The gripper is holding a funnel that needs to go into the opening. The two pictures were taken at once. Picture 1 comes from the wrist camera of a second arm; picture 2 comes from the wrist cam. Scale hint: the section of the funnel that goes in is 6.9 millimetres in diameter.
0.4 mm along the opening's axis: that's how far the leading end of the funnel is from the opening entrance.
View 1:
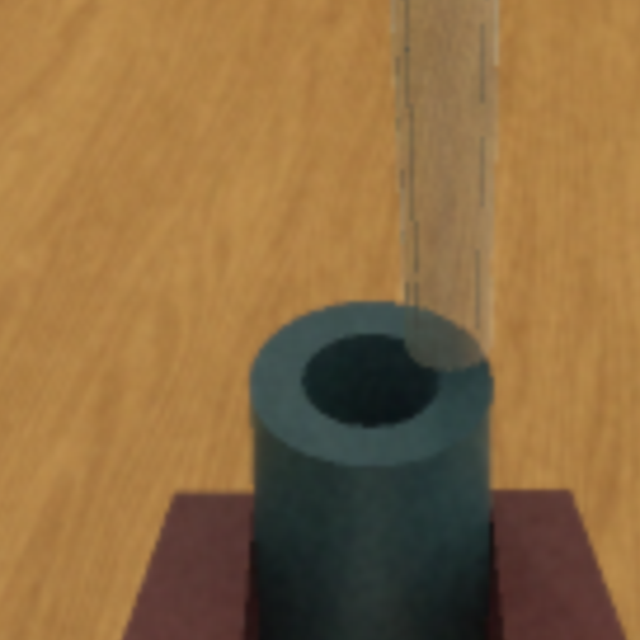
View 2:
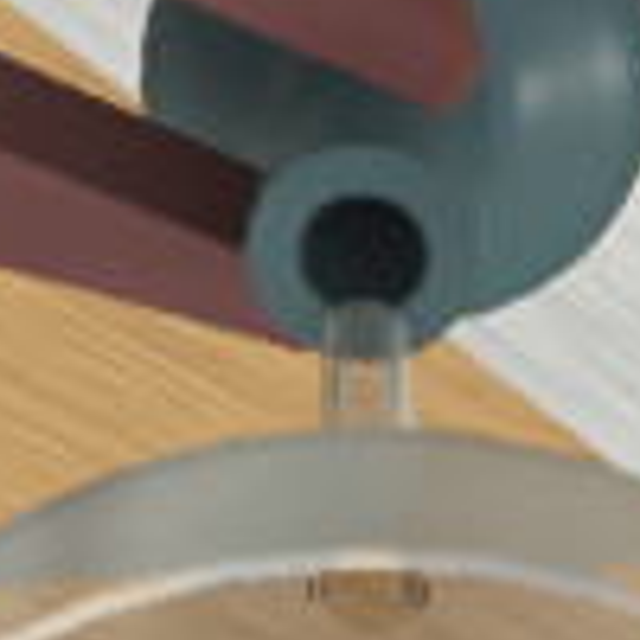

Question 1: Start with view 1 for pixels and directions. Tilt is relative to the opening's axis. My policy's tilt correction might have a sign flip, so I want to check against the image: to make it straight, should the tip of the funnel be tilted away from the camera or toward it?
The tip should be tilted away from the camera.
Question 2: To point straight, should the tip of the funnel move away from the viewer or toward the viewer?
away
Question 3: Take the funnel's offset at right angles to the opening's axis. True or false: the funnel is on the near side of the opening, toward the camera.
False
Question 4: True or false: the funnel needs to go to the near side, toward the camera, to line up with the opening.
True
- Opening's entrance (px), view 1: (370, 379)
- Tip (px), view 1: (448, 344)
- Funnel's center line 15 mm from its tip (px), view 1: (446, 140)
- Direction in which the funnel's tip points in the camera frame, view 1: [0.03, 0.93, 0.36]
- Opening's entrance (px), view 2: (363, 255)
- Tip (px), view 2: (365, 337)
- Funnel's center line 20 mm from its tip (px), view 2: (366, 489)
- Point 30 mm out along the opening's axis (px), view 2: (321, 469)
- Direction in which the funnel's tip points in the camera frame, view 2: [0.01, -0.26, 0.96]
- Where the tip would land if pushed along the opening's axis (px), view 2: (365, 335)
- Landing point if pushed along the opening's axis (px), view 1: (448, 349)
